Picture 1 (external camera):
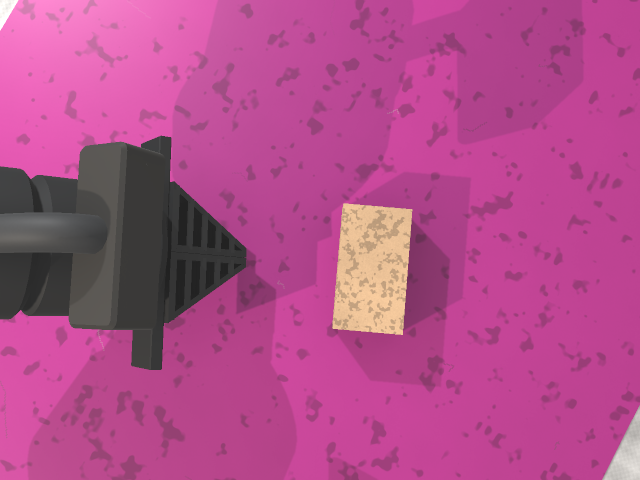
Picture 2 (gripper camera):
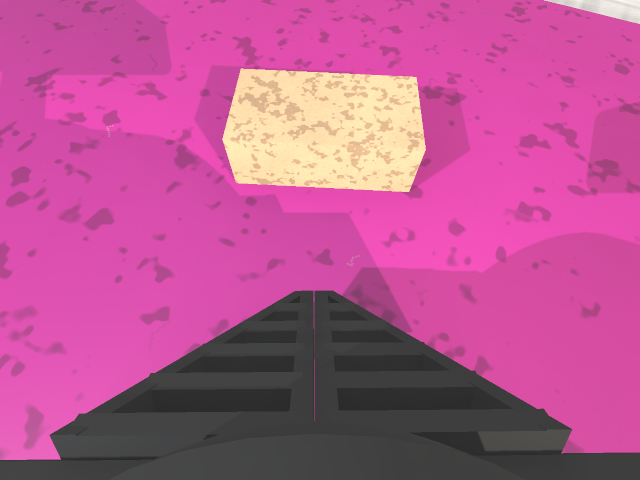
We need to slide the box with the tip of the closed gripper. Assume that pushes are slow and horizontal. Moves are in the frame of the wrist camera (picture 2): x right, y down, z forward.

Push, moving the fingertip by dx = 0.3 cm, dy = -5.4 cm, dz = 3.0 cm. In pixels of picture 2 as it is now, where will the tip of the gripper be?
(325, 136)

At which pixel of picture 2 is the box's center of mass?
(325, 130)

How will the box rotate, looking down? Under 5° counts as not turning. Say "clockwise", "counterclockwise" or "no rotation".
no rotation
